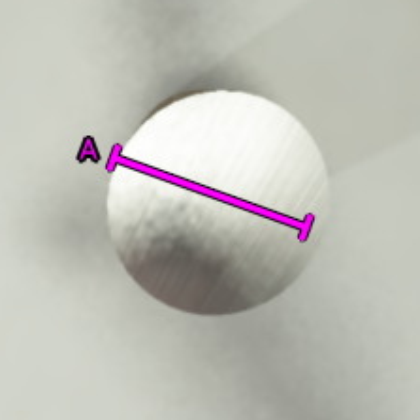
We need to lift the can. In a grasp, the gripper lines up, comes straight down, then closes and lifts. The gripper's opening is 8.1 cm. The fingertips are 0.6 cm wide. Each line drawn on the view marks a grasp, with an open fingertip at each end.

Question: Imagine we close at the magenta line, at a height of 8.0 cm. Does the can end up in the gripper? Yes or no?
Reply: Yes
